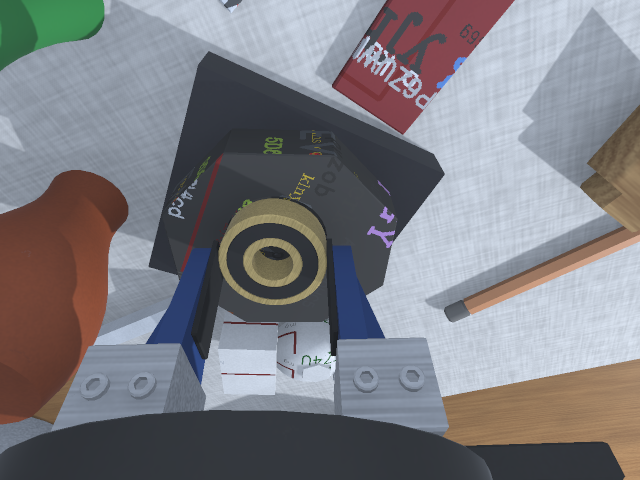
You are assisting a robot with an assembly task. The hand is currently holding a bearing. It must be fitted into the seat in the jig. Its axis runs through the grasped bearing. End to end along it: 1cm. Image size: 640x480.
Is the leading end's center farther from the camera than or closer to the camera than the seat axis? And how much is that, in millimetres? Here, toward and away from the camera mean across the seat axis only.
0.1 mm farther
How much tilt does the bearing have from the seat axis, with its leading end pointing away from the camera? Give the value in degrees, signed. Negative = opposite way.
9
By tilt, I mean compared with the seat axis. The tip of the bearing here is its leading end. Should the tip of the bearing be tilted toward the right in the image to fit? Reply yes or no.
no
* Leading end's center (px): [276, 244]
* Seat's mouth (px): [277, 238]
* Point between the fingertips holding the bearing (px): [274, 253]
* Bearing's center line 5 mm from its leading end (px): [274, 253]
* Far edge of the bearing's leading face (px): [272, 284]
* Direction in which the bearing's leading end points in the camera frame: [0.00, -0.50, 0.86]
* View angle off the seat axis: 40°
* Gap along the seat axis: 2.6 mm
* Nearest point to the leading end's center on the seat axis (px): [276, 244]
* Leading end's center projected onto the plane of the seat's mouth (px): [276, 238]
